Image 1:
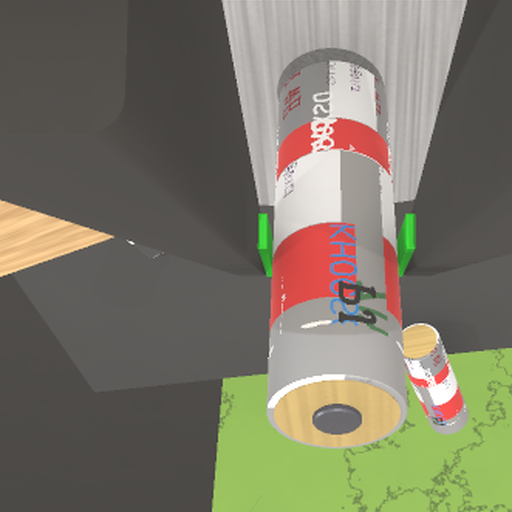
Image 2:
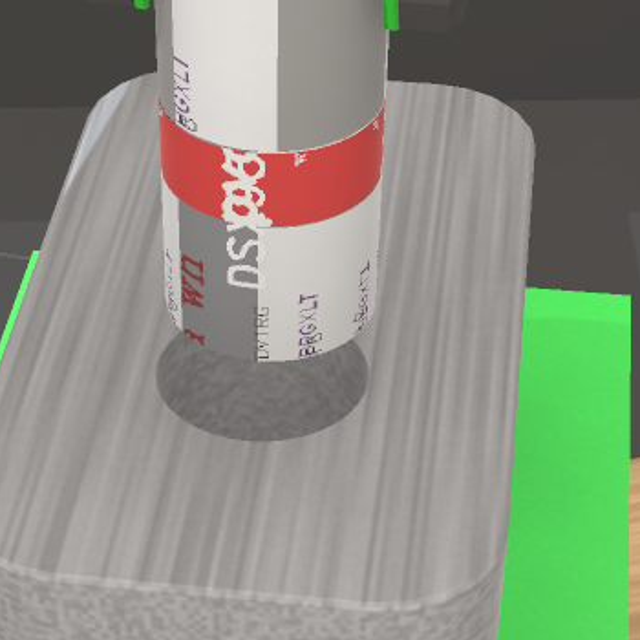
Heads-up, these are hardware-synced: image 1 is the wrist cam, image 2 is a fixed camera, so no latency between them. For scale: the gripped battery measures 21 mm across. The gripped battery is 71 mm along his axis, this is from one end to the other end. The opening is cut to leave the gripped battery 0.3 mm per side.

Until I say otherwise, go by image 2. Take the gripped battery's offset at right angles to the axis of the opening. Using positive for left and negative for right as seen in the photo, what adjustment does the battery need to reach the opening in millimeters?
+0.9 mm
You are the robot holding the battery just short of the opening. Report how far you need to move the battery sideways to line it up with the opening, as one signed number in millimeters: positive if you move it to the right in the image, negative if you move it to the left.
-0.9 mm
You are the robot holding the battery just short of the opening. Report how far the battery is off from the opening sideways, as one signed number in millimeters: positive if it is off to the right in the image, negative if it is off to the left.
+0.9 mm
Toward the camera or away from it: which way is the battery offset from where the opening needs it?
Away
